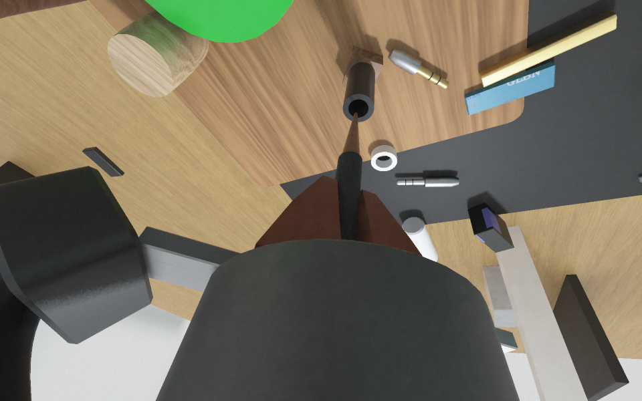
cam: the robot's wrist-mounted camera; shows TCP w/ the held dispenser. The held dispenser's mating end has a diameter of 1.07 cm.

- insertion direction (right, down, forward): [0.14, -0.76, 0.63]
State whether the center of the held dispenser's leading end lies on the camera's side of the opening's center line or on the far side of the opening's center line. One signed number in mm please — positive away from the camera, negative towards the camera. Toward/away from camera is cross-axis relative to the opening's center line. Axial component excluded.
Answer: 0
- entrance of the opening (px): x=358, y=108
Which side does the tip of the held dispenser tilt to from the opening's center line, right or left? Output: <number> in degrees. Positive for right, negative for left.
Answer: 0
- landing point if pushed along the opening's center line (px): x=356, y=107
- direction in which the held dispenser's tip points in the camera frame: [0.15, -0.76, 0.63]
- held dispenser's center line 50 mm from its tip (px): x=349, y=166
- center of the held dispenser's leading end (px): x=355, y=113
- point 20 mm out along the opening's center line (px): x=356, y=126
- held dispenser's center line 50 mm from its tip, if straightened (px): x=350, y=166
